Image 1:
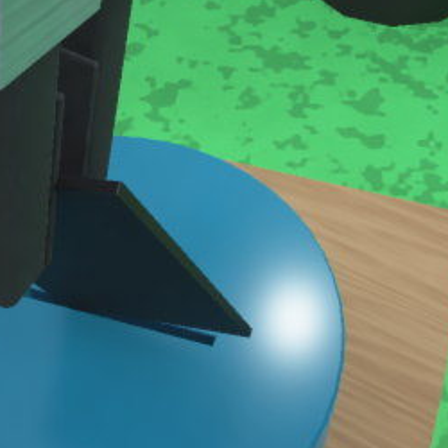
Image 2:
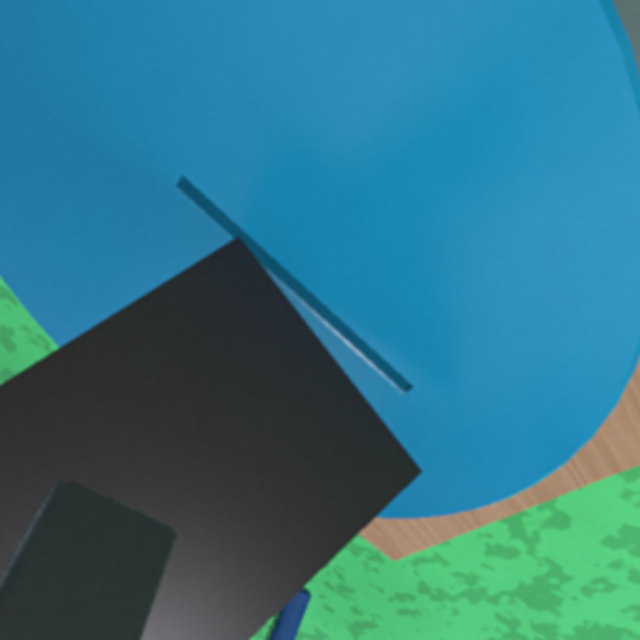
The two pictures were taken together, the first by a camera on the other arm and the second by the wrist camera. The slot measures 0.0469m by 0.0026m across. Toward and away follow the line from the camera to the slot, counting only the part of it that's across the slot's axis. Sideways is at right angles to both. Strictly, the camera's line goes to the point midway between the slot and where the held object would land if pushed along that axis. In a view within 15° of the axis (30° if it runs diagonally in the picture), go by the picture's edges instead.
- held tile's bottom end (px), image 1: (154, 317)
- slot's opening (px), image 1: (117, 315)
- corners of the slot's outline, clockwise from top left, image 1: (27, 286), (215, 336), (211, 345), (22, 295)
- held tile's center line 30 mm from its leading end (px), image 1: (85, 260)
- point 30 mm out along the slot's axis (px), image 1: (91, 228)
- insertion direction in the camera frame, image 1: [0.01, 0.48, 0.88]
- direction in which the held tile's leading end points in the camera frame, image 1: [0.31, 0.26, 0.91]
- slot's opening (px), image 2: (301, 293)
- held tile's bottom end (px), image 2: (333, 361)
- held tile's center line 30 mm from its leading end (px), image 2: (186, 478)
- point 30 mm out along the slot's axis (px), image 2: (201, 418)
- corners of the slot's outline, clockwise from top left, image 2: (180, 174), (412, 387), (403, 393), (174, 186)
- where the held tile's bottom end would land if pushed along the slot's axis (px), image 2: (347, 341)
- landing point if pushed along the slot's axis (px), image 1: (157, 330)
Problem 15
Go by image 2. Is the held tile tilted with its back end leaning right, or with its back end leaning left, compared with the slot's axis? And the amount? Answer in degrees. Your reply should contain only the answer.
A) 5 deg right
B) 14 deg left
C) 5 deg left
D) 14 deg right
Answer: B
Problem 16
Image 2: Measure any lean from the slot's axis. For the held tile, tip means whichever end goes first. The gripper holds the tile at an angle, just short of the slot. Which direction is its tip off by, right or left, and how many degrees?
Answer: Right, 14 degrees
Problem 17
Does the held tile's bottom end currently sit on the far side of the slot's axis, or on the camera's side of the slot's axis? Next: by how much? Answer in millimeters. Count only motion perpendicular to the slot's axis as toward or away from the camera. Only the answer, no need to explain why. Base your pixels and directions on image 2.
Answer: far side, 2.1 mm
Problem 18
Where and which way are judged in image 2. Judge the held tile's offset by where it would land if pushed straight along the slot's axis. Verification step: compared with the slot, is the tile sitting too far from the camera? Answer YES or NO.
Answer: YES
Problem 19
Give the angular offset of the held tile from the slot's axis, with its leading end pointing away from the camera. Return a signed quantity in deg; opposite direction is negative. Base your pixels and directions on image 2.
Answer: -16
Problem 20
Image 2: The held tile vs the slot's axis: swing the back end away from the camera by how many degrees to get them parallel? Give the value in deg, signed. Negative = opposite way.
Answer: -16
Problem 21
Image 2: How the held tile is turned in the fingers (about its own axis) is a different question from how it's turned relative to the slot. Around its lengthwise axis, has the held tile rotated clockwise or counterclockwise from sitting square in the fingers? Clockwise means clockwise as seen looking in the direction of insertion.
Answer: clockwise
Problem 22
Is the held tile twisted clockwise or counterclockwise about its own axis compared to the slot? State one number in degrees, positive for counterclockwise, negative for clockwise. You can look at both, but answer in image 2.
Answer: -1
